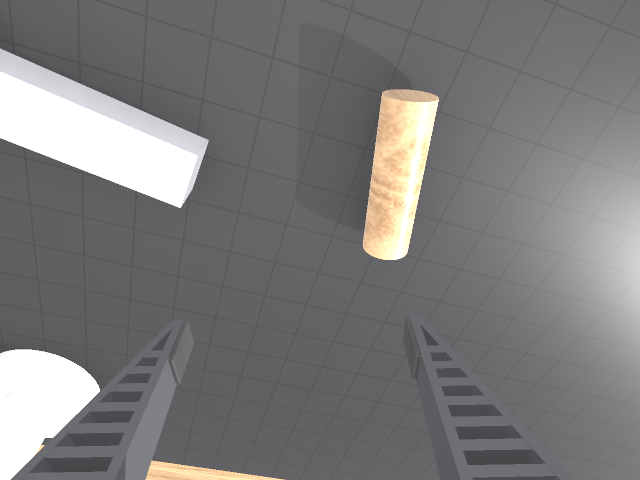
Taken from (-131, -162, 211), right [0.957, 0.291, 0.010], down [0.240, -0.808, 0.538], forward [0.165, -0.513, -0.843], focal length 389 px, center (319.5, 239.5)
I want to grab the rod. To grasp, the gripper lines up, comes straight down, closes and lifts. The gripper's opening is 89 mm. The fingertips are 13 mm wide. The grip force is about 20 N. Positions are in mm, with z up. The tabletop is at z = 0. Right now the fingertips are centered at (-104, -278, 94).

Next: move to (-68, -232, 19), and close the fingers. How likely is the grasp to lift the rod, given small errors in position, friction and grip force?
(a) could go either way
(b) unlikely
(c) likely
a

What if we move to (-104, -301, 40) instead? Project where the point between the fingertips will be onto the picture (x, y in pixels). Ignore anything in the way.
(291, 286)

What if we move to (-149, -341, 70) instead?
(188, 359)

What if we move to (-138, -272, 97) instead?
(218, 305)

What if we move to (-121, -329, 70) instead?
(243, 355)
